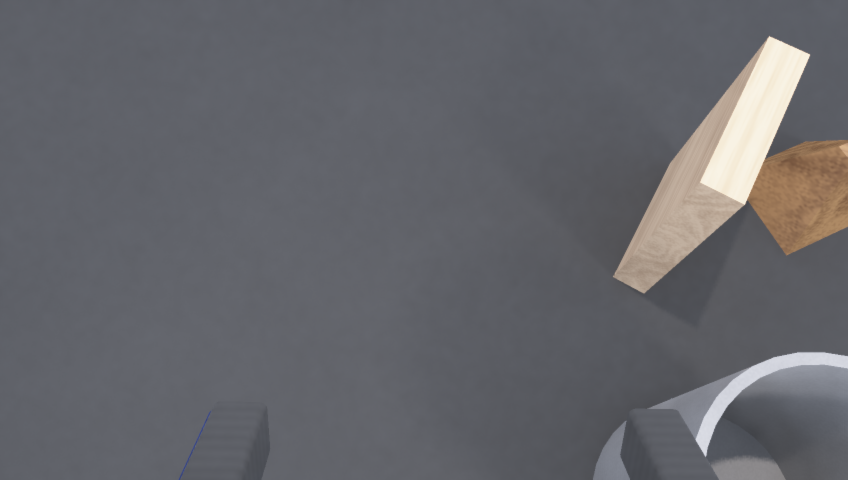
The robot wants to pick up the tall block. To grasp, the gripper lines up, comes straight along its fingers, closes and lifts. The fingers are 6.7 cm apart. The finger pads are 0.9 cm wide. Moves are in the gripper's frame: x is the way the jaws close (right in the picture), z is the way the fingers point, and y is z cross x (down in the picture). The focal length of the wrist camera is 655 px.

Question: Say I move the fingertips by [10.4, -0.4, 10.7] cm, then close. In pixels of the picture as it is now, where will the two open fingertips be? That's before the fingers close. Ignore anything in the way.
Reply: [639, 218] and [832, 222]

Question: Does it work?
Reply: No.
